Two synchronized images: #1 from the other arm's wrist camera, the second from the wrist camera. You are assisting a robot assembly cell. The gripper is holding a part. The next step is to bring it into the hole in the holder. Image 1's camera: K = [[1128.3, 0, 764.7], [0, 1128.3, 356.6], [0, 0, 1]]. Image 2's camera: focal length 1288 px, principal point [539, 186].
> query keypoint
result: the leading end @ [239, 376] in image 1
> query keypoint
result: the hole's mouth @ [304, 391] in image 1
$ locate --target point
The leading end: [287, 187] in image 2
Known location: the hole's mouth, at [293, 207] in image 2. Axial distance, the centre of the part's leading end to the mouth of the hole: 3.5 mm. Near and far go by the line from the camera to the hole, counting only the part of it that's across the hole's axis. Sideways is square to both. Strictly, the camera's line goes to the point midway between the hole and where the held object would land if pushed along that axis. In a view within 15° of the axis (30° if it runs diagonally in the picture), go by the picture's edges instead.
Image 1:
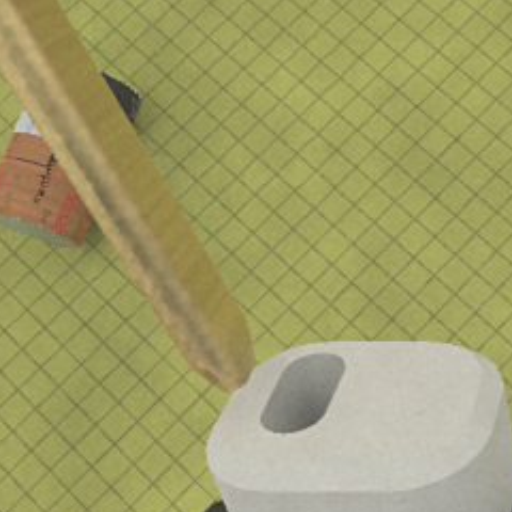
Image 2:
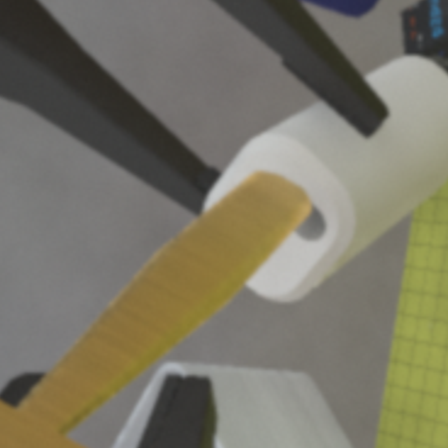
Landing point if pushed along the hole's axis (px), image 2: [299, 179]
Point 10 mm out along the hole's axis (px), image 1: [276, 310]
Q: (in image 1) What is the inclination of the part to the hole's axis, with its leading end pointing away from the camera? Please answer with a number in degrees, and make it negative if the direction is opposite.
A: -16
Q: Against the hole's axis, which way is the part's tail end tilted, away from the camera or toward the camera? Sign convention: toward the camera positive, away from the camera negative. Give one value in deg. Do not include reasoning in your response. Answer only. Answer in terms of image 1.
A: -16
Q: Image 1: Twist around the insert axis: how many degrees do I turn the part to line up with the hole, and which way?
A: 12°, clockwise
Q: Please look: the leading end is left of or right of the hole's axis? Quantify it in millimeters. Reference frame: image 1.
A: Left, 5.0 mm
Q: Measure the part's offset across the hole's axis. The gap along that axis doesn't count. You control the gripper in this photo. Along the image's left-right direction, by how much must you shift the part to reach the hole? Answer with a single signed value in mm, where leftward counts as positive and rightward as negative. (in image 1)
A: -5.0 mm
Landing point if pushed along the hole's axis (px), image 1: [250, 404]
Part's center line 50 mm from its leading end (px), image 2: [163, 304]
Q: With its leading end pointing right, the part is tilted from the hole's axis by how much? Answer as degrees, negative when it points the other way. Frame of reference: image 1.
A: 10
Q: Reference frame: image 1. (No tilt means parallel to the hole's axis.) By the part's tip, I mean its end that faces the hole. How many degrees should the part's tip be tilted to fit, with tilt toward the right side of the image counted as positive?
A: -10°
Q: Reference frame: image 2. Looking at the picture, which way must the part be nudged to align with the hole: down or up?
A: Down
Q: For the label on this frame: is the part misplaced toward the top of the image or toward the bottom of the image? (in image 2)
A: Top
